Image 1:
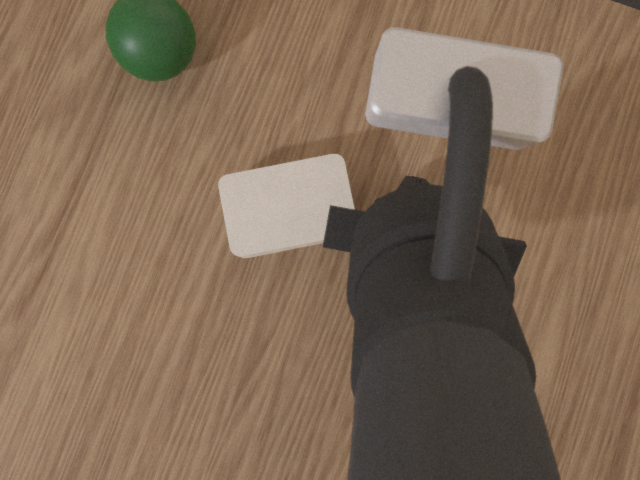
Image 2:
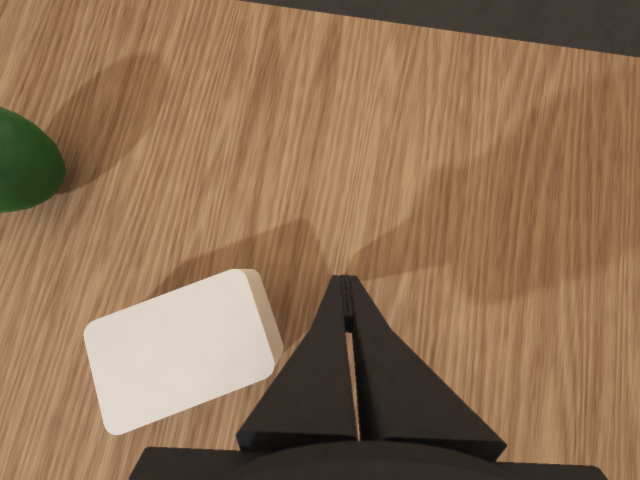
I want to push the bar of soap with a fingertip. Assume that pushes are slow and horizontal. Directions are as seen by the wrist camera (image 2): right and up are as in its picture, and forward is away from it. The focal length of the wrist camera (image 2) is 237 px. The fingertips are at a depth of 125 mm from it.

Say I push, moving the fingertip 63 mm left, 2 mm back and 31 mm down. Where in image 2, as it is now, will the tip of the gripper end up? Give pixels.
[222, 342]

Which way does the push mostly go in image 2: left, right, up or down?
left

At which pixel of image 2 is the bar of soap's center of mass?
[191, 341]

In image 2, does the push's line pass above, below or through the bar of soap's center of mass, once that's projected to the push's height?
Below it

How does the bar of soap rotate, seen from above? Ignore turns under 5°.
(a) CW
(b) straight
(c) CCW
a

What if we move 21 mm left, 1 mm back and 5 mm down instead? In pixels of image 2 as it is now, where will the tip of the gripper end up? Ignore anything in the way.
[303, 291]

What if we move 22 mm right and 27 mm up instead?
[386, 230]

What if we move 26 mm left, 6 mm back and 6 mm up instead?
[294, 272]
